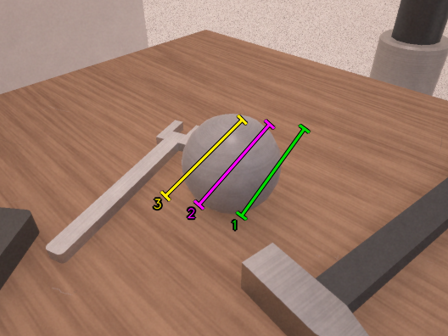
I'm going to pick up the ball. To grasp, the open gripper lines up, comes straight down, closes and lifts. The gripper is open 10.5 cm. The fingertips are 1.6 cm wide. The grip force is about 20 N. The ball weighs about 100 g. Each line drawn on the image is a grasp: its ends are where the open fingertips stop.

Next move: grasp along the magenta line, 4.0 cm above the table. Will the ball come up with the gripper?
Yes
